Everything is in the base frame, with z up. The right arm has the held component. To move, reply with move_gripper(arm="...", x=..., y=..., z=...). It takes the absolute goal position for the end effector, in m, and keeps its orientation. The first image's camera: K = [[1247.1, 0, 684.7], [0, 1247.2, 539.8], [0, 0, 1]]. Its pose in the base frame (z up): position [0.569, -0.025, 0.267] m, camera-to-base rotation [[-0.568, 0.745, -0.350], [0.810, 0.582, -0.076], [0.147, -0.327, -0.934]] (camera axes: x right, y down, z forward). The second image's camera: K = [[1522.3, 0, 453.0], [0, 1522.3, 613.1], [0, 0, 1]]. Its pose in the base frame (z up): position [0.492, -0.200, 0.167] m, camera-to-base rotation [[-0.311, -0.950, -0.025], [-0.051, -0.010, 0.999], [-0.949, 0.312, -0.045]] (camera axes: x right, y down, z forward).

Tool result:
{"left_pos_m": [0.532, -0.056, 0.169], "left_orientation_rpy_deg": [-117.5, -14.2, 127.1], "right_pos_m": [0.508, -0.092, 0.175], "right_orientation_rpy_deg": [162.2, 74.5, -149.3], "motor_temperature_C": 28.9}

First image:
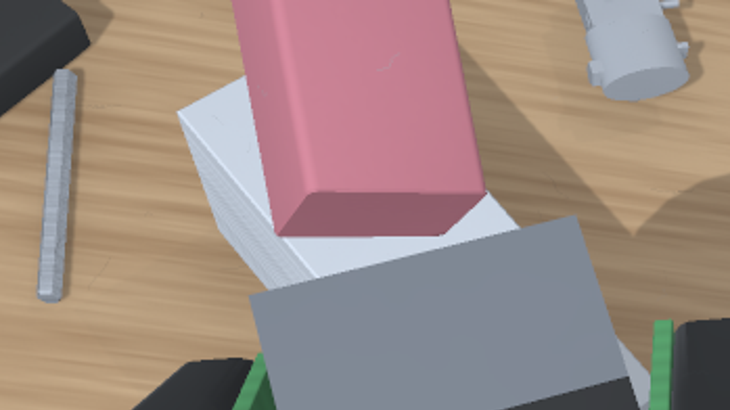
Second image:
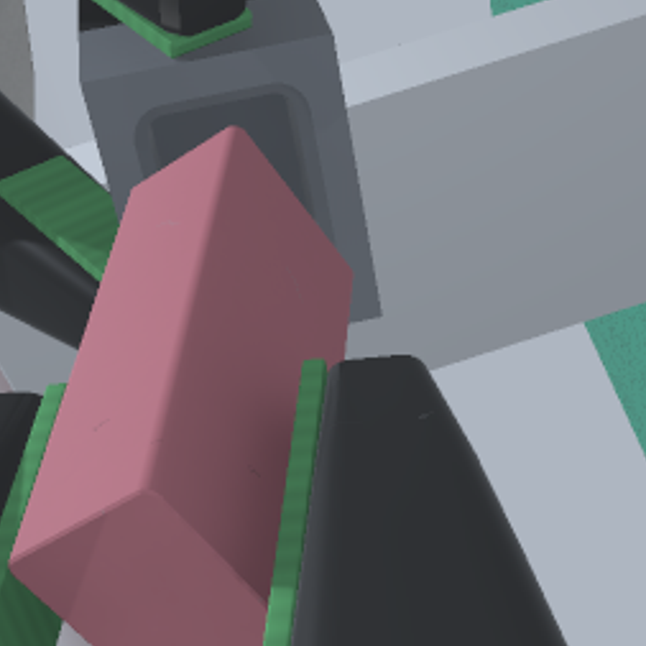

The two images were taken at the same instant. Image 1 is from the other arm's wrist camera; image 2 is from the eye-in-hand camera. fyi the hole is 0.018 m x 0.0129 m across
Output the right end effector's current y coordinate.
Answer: -0.092 m

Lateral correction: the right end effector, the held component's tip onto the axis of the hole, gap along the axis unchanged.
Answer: move_gripper(arm="right", x=0.506, y=-0.091, z=0.175)
